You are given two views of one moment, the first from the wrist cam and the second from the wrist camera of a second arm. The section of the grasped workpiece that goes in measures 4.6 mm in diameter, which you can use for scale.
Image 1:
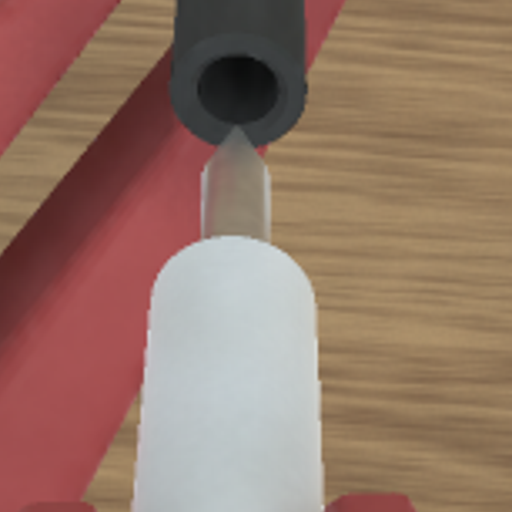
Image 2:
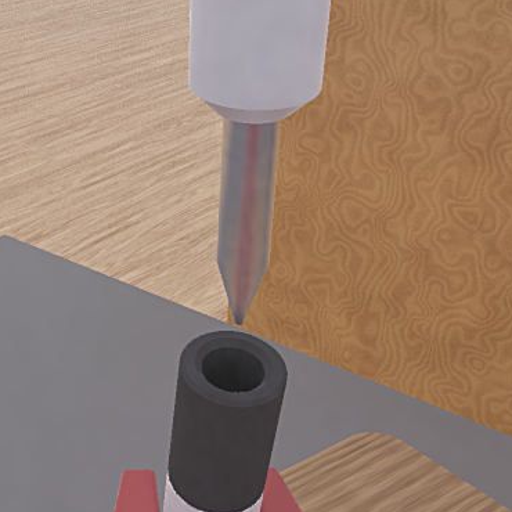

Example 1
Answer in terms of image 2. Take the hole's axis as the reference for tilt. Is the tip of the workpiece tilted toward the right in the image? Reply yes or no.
yes
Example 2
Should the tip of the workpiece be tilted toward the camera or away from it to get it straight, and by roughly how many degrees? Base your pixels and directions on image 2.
Away from the camera, 3.5°
